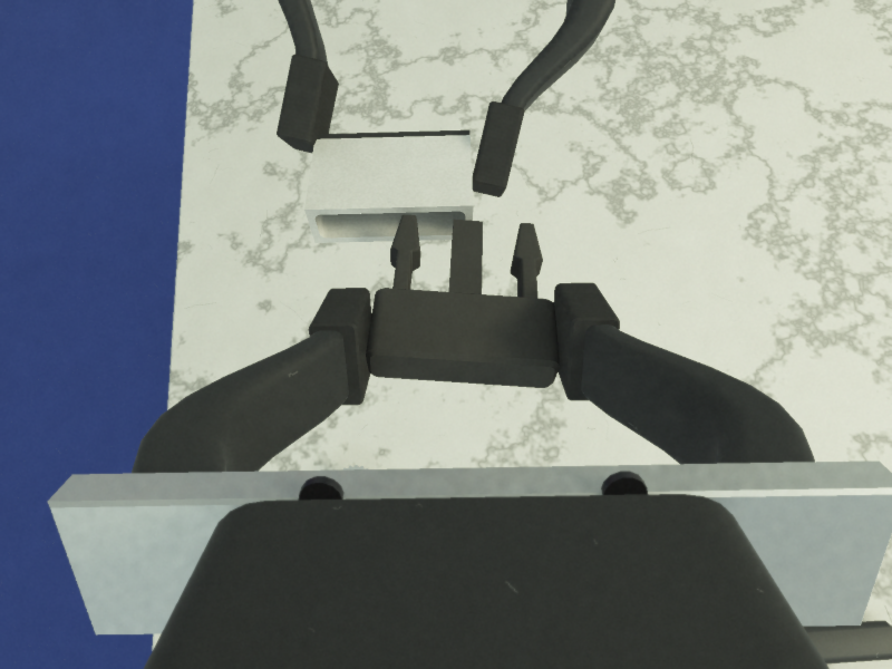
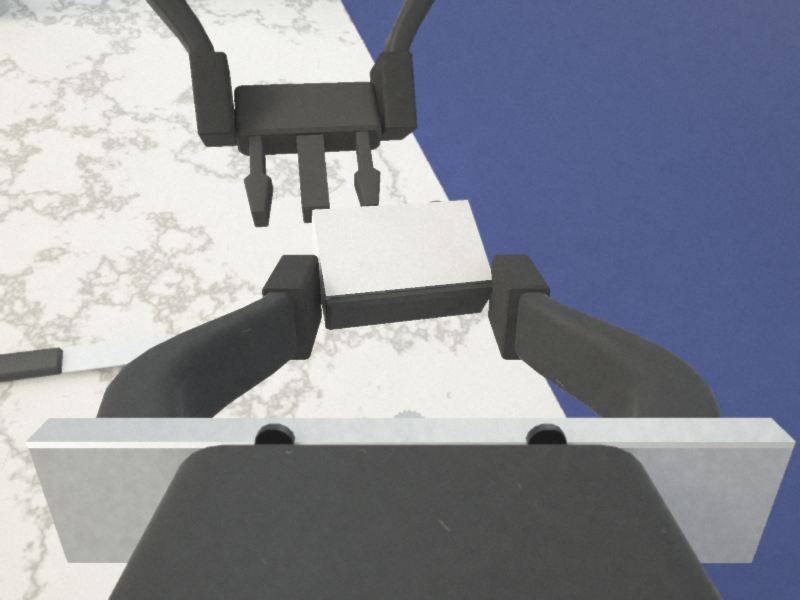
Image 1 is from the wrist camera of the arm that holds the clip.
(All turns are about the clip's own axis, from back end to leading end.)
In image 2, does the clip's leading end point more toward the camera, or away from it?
toward
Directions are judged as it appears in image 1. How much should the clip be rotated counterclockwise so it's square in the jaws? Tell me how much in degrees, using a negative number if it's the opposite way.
4
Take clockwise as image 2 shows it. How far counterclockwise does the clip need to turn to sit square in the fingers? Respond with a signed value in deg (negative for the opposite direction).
-4
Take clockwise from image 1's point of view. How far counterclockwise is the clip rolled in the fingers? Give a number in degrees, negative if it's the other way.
-4
